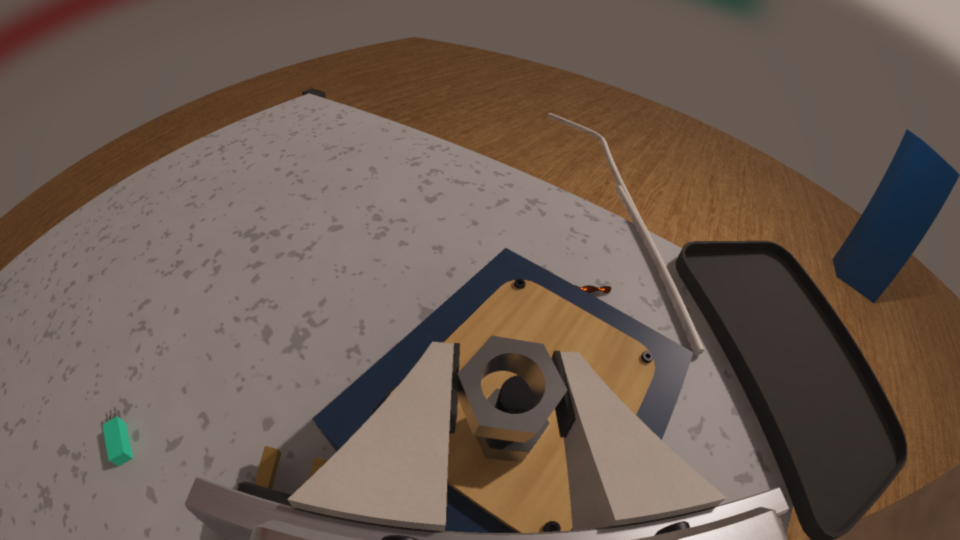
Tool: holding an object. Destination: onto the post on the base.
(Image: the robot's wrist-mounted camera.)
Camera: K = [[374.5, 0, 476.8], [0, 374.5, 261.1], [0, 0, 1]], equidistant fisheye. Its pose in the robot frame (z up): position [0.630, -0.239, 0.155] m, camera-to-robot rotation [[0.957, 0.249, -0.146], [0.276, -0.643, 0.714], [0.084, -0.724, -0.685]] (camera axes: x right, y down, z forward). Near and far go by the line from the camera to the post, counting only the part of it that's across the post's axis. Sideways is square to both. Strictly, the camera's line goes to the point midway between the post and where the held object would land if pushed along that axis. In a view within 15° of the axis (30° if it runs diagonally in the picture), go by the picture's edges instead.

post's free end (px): (523, 394)
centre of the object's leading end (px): (504, 397)
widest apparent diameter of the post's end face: 46 px
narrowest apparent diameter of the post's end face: 40 px
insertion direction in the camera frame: [-0.08, 0.72, 0.68]
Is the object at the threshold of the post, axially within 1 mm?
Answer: no
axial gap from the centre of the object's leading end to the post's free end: 8.9 mm
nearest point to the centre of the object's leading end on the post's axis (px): (530, 376)
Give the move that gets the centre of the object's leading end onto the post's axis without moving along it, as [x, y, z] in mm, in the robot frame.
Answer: [4.5, 7.0, 0.0]
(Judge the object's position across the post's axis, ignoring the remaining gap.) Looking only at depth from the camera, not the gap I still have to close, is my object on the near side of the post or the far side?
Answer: It's on the near side.
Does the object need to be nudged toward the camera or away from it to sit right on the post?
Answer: Away from it
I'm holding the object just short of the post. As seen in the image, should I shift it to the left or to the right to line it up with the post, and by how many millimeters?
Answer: To the right, 3.8 mm
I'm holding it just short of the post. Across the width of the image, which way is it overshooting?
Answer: To the left.
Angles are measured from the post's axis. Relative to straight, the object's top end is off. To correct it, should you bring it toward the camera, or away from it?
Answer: away
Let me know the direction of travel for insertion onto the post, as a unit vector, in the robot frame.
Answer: [0.00, 0.00, -1.00]
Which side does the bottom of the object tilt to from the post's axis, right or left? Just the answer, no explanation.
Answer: left
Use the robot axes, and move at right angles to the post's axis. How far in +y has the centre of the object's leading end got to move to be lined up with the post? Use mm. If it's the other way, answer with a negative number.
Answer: +7.0
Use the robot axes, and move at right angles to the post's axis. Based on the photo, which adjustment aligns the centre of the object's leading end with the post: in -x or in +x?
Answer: +x
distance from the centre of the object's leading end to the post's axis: 8.3 mm
